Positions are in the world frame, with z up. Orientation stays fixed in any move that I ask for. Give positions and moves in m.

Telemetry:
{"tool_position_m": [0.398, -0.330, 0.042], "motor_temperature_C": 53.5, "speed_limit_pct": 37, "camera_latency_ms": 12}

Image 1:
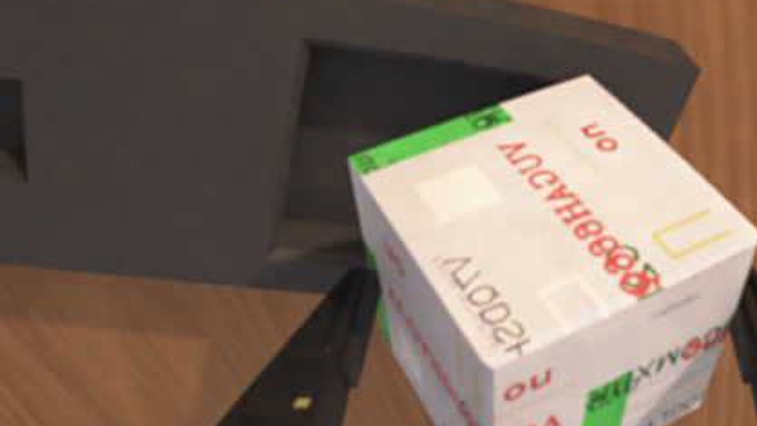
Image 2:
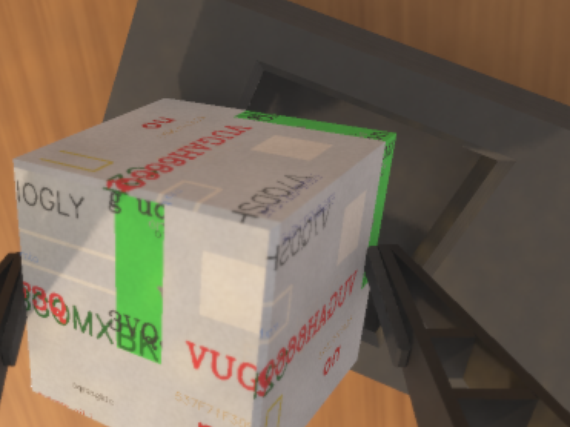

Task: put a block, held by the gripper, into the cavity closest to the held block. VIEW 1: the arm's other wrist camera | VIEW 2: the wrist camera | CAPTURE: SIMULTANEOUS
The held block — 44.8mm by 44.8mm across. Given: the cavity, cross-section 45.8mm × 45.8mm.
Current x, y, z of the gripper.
[0.398, -0.330, 0.042]

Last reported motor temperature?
53.5 C

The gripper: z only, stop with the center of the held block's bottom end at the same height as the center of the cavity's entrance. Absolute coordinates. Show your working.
Now at [0.398, -0.330, 0.042]
Move by [0.000, 0.000, -0.011]
x: 0.398 + 0.000 = 0.398
y: -0.330 + 0.000 = -0.330
z: 0.042 - 0.011 = 0.031
Answer: [0.398, -0.330, 0.031]
